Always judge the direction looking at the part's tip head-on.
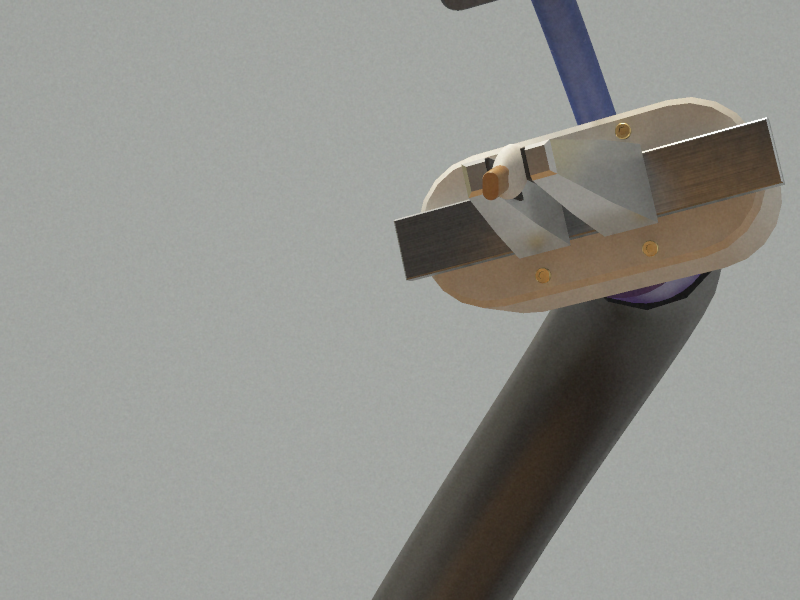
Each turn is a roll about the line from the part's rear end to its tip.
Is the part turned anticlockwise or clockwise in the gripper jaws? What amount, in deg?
17 deg clockwise
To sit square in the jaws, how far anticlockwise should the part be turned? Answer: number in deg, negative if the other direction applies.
+17
